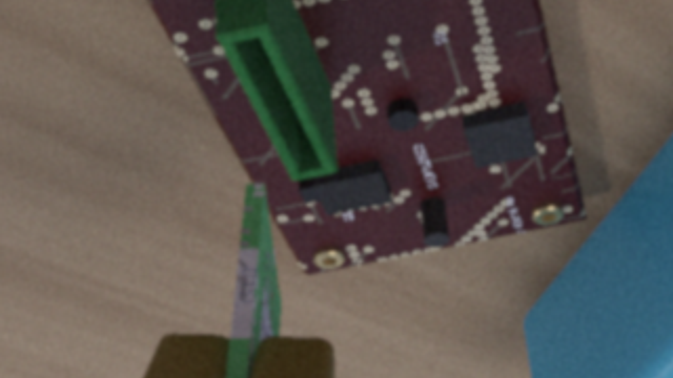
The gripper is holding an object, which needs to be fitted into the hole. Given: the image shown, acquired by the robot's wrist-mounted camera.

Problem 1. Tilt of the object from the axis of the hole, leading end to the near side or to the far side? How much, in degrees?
3° to the far side

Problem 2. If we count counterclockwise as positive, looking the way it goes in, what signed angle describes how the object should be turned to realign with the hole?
13°

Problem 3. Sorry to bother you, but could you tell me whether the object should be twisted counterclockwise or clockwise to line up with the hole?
Counterclockwise

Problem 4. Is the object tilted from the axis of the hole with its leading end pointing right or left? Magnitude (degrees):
6° right

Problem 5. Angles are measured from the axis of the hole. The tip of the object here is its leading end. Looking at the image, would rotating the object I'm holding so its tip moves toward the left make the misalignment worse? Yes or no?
No

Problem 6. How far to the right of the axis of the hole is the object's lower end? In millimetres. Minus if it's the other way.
-2.6

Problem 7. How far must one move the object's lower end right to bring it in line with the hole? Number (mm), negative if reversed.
2.6

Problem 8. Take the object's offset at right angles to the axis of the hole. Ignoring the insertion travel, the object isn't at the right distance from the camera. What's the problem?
It's too far from the camera.

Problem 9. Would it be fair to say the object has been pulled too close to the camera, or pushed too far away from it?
pushed

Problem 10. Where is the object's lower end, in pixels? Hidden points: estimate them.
(265, 245)

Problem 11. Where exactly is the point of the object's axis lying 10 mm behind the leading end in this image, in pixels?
(259, 315)

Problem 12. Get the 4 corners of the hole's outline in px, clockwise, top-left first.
(233, 44), (259, 38), (323, 169), (300, 174)

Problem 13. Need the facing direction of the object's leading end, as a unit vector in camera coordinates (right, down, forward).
[0.00, -0.84, 0.54]

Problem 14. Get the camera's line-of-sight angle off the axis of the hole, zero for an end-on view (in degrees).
51

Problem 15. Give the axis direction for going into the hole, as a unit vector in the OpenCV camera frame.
[-0.10, -0.86, 0.50]

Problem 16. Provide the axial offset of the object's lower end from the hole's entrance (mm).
10.3

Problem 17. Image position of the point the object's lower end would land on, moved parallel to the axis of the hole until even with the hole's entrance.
(262, 176)

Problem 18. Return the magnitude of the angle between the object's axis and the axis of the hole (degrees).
7
